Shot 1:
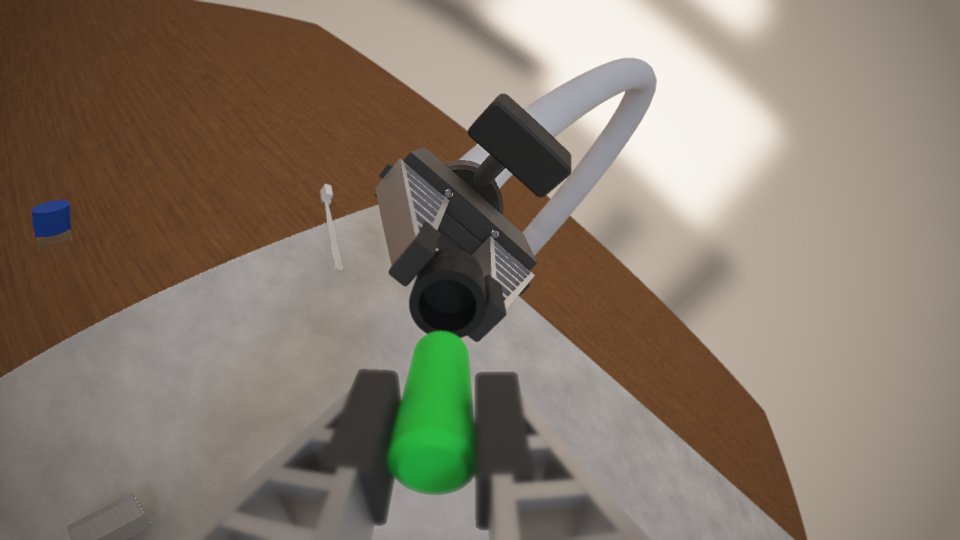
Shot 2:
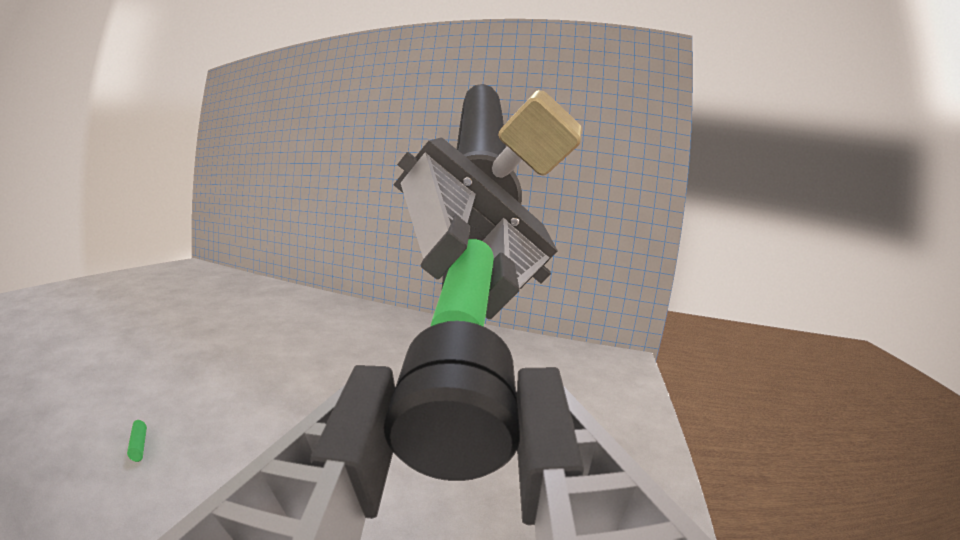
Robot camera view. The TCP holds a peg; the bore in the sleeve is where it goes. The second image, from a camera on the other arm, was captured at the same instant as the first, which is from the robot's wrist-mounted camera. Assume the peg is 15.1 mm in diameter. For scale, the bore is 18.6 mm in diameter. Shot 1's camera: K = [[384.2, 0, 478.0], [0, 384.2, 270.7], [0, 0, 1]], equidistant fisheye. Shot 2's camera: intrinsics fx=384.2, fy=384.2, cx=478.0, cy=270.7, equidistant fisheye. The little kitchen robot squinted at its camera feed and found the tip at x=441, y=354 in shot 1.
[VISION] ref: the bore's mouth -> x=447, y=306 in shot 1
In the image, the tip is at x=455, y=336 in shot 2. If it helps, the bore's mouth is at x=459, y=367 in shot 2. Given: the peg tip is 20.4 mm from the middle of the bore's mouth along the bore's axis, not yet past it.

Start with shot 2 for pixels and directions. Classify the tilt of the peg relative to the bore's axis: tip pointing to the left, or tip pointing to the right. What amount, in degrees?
left, 3°

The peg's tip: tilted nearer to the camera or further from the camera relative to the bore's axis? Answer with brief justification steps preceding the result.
Tip at x=455, y=336
30 mm back along its center line: x=468, y=280
If it were straight, that would be at x=461, y=291
The difference has a component of 12.6 px nearer to the camera
At about 2.64 px/mm, that's 12.6 / 2.64 = 4.8 mm
Its tail end leans asin(4.8 / 30) = 9° that way, so its tip points further from the camera
Answer: further

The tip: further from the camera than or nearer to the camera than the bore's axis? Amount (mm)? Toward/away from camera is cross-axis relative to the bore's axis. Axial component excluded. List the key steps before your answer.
Shot 2: tip at x=455, y=336, bore at x=459, y=367
Shot 1: tip at x=441, y=354, bore at x=447, y=306
Let g be the gap along the axis, d the offset away from shot 2's camera, and s the offset to the right in shot 2
s ≈ -2.0 mm
In shot 2 it looks 8.7 mm out along the axis: 0.59 g - 0.81 d - 0.02 s = 8.7
In shot 1 it looks 13.3 mm out along the axis: 0.45 g + 0.81 d - 0.38 s = 13.3
Solving: g = 20.4 mm, d = 4.2 mm
Answer: further, 4.2 mm
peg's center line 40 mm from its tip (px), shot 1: x=434, y=440
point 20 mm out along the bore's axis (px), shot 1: x=443, y=339
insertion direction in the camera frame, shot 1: [-0.01, -0.36, 0.93]
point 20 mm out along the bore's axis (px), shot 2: x=464, y=324
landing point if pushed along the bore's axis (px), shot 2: x=448, y=381
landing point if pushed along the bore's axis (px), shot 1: x=445, y=319
